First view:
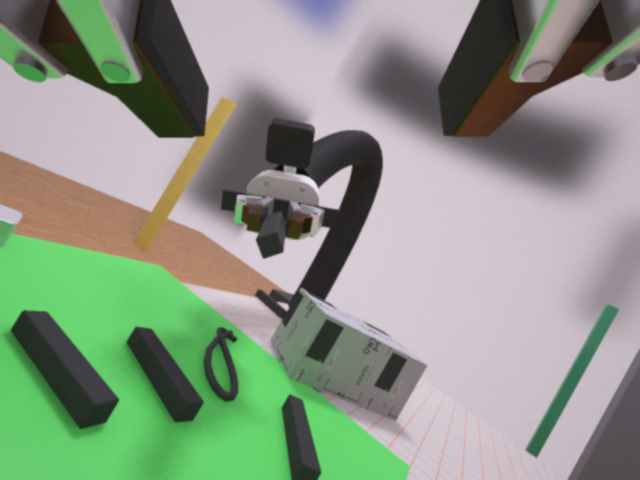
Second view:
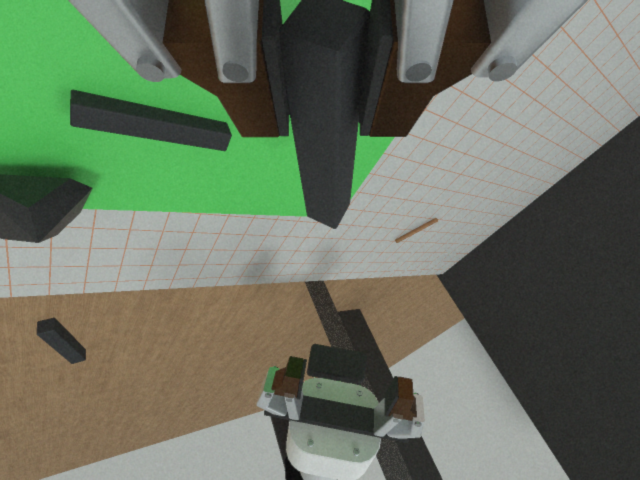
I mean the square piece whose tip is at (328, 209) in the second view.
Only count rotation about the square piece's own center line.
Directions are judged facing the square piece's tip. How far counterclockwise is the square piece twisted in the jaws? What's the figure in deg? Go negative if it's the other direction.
28

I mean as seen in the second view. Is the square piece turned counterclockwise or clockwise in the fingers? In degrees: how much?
Clockwise, 28°

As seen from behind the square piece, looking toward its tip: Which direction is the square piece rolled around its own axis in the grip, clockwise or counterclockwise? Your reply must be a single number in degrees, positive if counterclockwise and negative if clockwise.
-28
